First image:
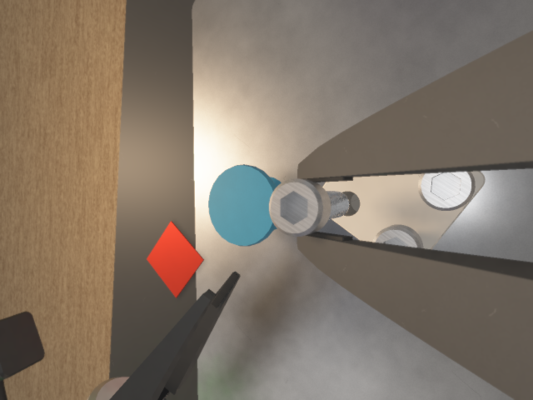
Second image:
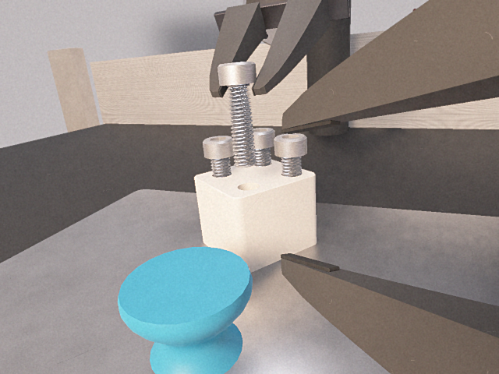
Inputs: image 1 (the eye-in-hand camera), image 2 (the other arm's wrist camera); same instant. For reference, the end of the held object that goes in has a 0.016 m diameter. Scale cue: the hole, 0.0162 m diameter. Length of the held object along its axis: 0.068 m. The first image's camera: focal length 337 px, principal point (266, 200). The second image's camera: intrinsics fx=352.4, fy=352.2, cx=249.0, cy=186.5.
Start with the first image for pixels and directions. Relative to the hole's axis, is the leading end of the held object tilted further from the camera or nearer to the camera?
Further
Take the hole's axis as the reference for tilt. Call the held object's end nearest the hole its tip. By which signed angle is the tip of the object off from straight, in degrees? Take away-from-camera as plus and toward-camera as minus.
+2°
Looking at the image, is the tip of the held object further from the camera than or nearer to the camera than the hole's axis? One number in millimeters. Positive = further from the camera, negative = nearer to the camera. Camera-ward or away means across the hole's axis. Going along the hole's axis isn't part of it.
+2
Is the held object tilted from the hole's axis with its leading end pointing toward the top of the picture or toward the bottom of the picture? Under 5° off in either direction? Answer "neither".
neither
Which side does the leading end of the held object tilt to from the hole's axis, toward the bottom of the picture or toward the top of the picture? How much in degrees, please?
Down, 1°
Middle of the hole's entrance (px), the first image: (347, 203)
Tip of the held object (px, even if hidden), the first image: (336, 204)
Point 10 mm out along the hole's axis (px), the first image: (342, 204)
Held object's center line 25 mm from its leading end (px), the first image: (324, 205)
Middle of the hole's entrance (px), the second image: (248, 186)
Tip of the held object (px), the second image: (245, 165)
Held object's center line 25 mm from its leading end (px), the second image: (242, 129)
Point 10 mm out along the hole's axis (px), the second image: (247, 173)
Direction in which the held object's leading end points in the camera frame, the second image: [0.08, 0.95, 0.30]
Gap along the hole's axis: 17 mm
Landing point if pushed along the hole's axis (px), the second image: (247, 187)
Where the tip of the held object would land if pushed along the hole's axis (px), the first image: (344, 203)
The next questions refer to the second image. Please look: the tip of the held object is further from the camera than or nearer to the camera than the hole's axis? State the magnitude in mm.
Nearer, 1 mm
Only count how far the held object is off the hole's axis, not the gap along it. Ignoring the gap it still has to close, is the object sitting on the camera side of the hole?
Yes
